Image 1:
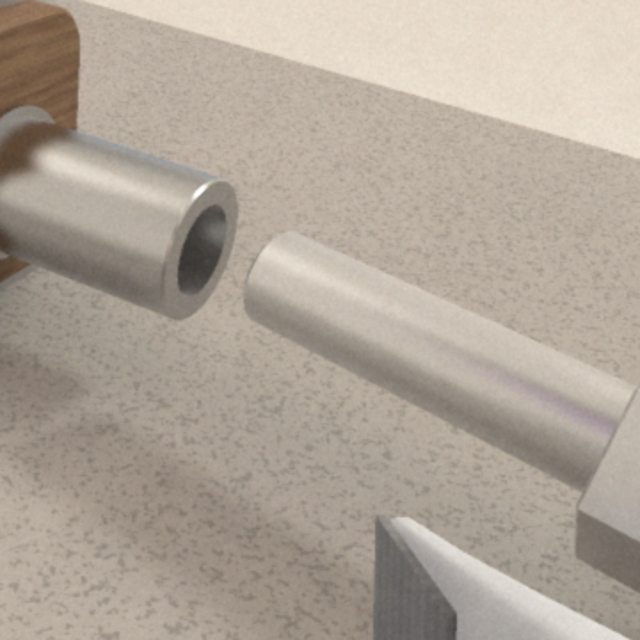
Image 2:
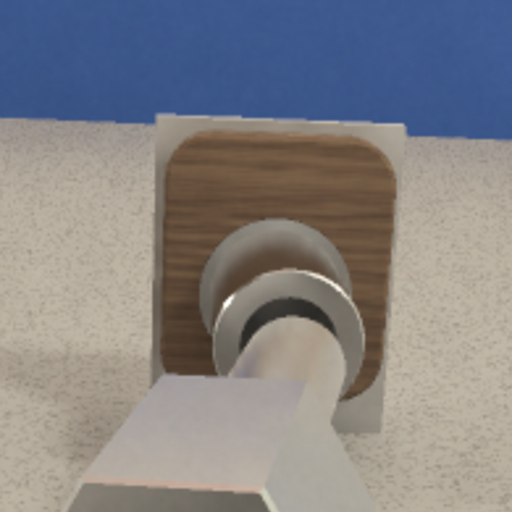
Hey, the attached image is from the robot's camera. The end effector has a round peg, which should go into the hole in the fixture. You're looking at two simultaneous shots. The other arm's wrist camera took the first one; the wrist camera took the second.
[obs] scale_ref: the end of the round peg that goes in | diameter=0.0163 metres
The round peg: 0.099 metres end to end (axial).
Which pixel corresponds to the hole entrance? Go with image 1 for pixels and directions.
(202, 251)

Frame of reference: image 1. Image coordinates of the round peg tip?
(270, 275)

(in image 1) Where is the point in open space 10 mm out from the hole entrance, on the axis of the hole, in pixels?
(253, 269)

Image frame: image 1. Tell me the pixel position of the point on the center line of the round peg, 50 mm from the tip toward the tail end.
(547, 410)

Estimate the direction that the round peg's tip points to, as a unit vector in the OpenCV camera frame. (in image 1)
[-0.74, -0.41, 0.54]

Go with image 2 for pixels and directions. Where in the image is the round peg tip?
(294, 366)

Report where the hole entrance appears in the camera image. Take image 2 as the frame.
(288, 346)

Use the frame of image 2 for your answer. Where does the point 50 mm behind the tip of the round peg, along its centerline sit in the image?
(248, 464)

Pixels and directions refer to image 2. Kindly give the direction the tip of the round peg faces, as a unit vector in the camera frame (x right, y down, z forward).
[0.15, -0.36, 0.92]

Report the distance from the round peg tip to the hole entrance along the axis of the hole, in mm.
13.1 mm

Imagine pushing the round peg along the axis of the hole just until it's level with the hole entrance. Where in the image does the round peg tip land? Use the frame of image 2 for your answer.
(289, 346)

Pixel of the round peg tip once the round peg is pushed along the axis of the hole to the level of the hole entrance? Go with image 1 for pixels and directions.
(202, 250)

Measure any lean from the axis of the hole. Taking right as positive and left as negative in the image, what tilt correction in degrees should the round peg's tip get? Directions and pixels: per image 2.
-10°

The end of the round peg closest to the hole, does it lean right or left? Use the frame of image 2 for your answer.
It leans right.

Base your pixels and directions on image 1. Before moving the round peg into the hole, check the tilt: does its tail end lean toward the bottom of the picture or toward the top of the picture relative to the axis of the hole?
down

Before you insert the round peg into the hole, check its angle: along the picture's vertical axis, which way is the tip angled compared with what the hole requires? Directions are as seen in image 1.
Up
